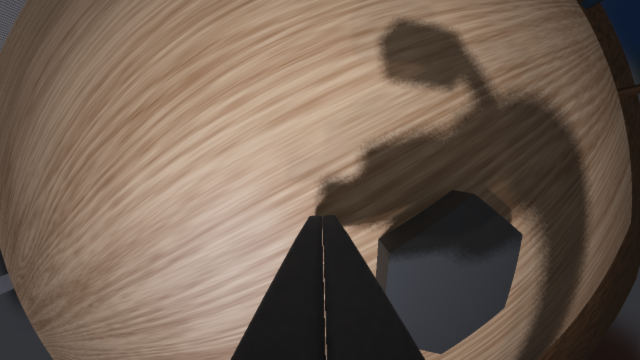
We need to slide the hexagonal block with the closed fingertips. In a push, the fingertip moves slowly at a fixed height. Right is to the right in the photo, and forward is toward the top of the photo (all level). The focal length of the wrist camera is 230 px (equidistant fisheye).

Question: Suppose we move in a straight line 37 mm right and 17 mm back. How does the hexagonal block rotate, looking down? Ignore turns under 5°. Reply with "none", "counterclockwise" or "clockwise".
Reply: none

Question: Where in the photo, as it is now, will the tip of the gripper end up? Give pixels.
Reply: [401, 257]

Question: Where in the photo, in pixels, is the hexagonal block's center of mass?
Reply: [451, 280]

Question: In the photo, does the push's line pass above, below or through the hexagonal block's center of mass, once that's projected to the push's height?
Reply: Through it
